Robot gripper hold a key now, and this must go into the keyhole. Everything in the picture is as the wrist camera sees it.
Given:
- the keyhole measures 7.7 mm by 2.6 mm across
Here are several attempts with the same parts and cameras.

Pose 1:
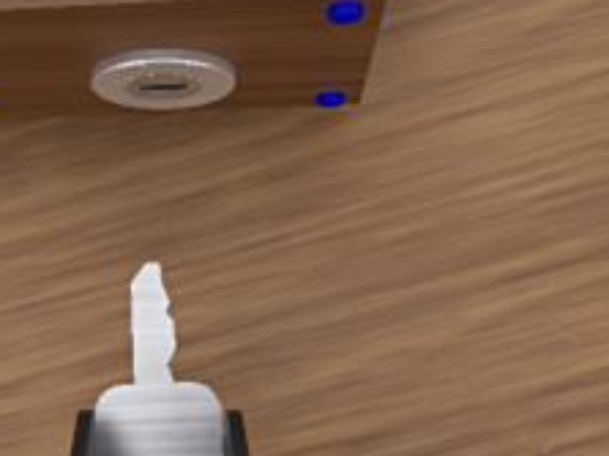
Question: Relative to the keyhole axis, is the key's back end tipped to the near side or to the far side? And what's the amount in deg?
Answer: 0°
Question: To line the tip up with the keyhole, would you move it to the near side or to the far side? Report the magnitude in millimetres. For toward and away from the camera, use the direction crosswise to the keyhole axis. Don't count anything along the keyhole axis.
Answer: near side, 2 mm
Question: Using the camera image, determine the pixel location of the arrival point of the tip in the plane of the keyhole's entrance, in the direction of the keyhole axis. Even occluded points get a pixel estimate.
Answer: (151, 92)

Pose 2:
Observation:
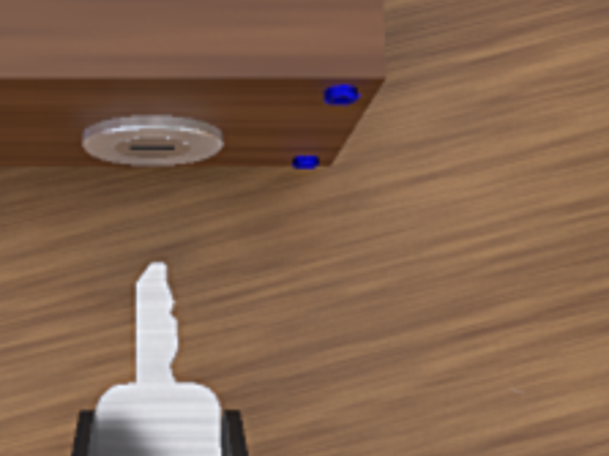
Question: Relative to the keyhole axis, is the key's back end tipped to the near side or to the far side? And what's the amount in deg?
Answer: 0°
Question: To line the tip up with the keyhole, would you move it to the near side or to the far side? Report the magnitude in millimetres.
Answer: far side, 5 mm
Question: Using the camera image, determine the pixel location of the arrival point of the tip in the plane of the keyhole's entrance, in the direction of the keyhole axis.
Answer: (159, 139)

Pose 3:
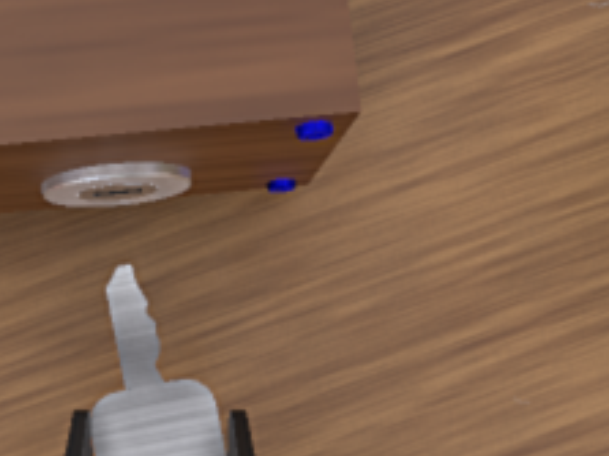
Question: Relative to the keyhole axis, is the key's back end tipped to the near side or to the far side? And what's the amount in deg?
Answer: far side, 2°
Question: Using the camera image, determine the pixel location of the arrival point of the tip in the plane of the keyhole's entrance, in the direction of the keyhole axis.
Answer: (117, 194)
